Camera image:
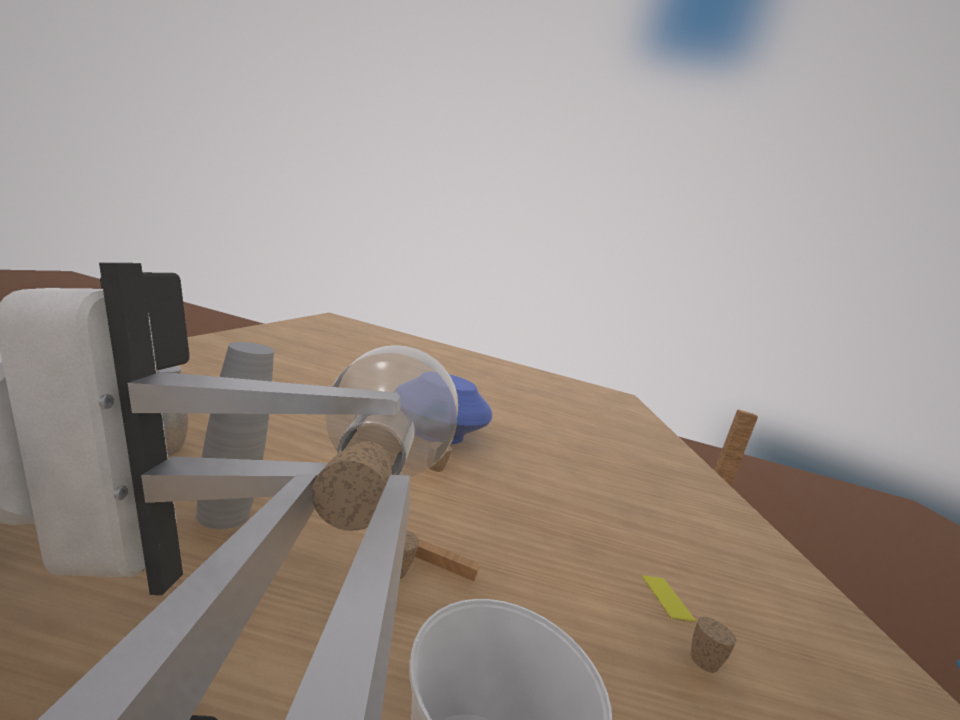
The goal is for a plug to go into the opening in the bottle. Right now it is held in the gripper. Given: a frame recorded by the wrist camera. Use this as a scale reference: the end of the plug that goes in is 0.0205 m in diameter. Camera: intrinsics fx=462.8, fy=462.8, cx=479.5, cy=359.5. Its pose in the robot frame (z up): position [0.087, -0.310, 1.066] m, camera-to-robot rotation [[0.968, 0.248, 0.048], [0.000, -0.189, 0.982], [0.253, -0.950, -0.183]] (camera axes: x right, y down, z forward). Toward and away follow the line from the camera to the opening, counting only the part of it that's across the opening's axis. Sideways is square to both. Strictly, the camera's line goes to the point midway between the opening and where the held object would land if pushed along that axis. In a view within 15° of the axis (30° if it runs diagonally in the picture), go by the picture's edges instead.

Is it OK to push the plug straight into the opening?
Yes. It's lined up and straight, so guide it straight in.

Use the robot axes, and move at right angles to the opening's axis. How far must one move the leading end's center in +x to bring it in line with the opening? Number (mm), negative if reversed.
-0.1

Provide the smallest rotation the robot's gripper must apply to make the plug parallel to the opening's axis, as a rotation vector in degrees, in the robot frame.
[0, 0, 0]

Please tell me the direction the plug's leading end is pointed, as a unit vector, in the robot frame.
[-0.02, 1.00, 0.01]
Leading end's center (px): (367, 463)
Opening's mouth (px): (371, 454)
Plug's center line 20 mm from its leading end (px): (352, 492)
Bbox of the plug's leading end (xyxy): [344, 441, 390, 484]
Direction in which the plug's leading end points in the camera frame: [-0.01, -0.21, 0.98]

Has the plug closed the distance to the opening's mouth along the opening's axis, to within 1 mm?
No
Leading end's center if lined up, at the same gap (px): (367, 462)
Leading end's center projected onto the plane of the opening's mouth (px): (371, 455)
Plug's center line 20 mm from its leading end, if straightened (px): (352, 492)
